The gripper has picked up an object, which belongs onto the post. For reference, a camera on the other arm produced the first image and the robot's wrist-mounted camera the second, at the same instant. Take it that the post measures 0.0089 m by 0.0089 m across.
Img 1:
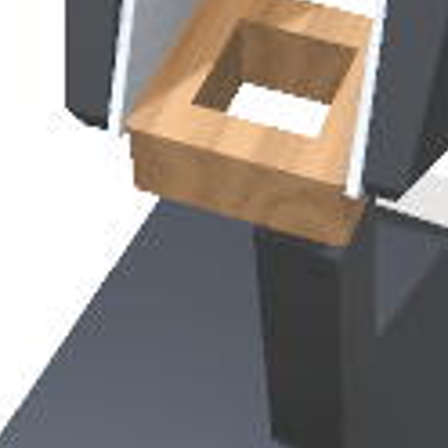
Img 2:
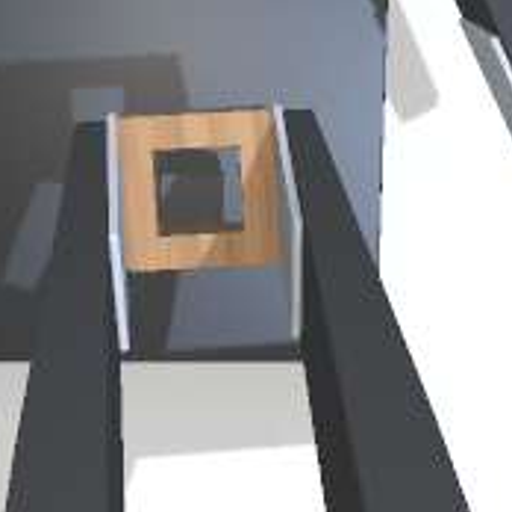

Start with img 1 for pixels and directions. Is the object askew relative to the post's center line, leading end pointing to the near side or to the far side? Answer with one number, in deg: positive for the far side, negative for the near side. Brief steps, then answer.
If it were straight, the object would be seen about 42° from end-on
It's seen about 42° from end-on
Its rear end leans 42 - 42 = 0°
Answer: 0

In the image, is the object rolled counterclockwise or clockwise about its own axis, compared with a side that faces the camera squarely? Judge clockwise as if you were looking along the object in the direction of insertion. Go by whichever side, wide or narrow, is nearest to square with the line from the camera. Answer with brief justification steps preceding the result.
Across its leading end, its midline runs from (176, 112) to (382, 168)
Square to the camera, that would run from (166, 142) to (388, 137)
So it's rolled about 22° clockwise
Answer: clockwise

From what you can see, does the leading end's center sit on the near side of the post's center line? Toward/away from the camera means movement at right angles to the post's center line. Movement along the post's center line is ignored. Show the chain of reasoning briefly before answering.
Leading end at (278, 140), post at (314, 212)
Gap along the axis ≈ 15.4 mm
Pushed straight on, it lands at (285, 250)
Its miss has a component of 35.4 px to the near side
Scale that way ≈ 8.23 px/mm
Offset = 35.4 / 8.23 = 4.3 mm
Answer: yes
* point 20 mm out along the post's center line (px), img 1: (308, 66)
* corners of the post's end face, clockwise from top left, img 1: (292, 166), (375, 193), (338, 260), (252, 231)
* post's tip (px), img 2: (192, 206)
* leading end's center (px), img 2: (199, 182)
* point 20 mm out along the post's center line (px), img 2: (193, 227)
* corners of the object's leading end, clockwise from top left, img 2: (120, 112), (268, 104), (276, 250), (130, 260)
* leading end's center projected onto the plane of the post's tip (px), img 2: (197, 170)

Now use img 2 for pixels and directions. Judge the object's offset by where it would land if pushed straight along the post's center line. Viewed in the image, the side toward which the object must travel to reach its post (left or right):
Left

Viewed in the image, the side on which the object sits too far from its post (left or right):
Right
